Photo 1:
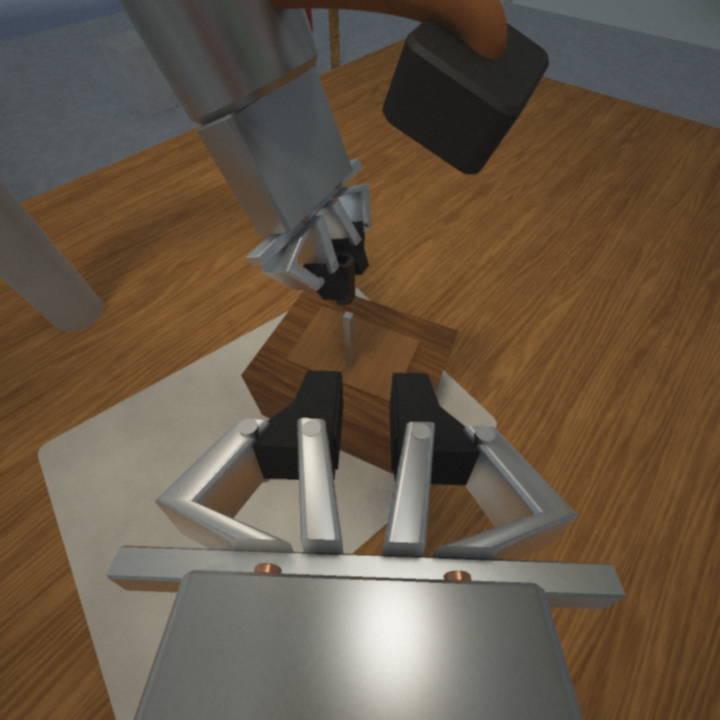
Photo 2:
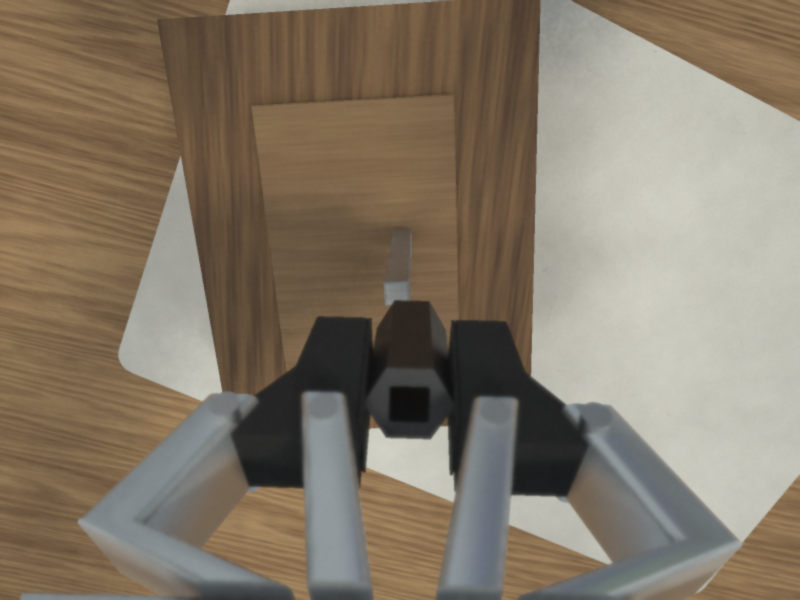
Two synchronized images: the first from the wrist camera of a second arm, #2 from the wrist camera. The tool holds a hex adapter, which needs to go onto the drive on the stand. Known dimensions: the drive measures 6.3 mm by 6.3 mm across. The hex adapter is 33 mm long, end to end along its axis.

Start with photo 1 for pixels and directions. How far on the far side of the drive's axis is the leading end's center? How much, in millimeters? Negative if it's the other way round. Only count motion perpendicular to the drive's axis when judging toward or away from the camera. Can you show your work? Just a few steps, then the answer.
Photo 1: leading end at (344, 297), drive at (348, 315)
Photo 2: leading end at (411, 328), drive at (396, 294)
Let g be the gap along the axis, d the offset away from photo 1's camera, and s the offset to the right in photo 1
s ≈ -2.3 mm
In photo 1 it looks 11.7 mm out along the axis: 0.65 g + 0.76 d + 0.01 s = 11.7
In photo 2 it looks 4.0 mm across the axis (right is positive): -0.81 d - 0.59 s = 4.0
Solving: g = 21.9 mm, d = -3.3 mm
=> -3.3

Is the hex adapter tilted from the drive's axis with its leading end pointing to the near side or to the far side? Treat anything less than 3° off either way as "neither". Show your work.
If it were straight, the hex adapter would be seen about 43° from end-on
It's seen about 43° from end-on
Its rear end leans 43 - 43 = 0°
=> neither

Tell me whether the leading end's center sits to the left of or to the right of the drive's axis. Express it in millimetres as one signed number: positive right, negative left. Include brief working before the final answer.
Leading end at (344, 297), drive at (348, 315)
Gap along the axis ≈ 21.9 mm
Pushed straight on, it lands at (345, 318)
Its miss has a component of 3.2 px left
Scale that way ≈ 1.39 px/mm
Offset = 3.2 / 1.39 = 2.3 mm
=> -2.3

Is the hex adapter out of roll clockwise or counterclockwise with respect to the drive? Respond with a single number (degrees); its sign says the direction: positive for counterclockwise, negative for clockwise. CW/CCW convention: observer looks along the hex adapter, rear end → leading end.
-4
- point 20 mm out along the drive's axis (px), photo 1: (347, 296)
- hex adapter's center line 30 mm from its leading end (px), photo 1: (342, 263)
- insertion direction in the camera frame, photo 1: [0.00, 0.55, 0.84]
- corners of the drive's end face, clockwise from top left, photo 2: (385, 284), (406, 284), (407, 303), (386, 304)
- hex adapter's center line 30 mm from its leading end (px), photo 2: (409, 395)
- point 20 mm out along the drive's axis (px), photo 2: (393, 323)
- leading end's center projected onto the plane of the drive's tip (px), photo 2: (412, 295)
